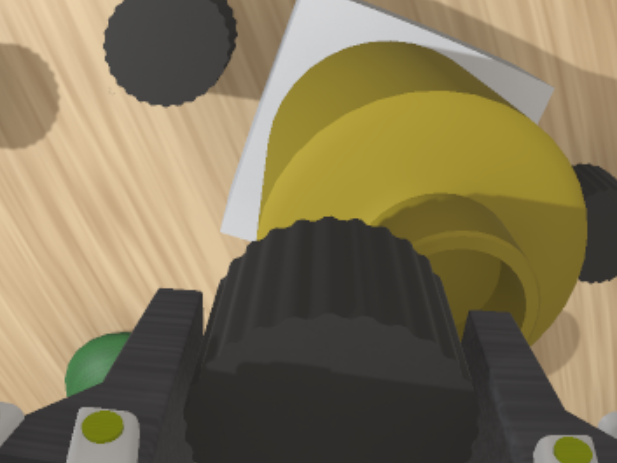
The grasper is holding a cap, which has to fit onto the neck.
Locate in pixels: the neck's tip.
(452, 318)
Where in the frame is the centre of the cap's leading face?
(330, 324)
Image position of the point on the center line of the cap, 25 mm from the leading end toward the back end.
(331, 425)
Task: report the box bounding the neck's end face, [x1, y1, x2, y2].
[361, 236, 537, 388]
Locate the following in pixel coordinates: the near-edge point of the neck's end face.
(436, 239)
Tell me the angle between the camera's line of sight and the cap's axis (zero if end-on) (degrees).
34.0 deg
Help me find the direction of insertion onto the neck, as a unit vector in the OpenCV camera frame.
[-0.06, -0.50, 0.86]
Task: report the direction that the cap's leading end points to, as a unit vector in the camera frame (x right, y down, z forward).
[-0.01, -0.50, 0.86]
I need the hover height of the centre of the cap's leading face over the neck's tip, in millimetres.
4.0 mm
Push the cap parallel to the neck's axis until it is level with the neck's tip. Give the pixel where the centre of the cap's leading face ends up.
(329, 312)
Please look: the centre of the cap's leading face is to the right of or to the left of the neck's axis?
left
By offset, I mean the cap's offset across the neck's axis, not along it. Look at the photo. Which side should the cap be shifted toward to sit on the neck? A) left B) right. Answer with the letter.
B
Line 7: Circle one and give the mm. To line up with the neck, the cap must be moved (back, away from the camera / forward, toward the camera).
Back, away from the camera, 7.9 mm
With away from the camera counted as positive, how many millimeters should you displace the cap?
7.9 mm
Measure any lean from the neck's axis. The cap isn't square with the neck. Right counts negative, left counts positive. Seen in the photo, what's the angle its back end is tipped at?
2.9°
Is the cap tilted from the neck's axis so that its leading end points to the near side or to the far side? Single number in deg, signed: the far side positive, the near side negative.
+0.9
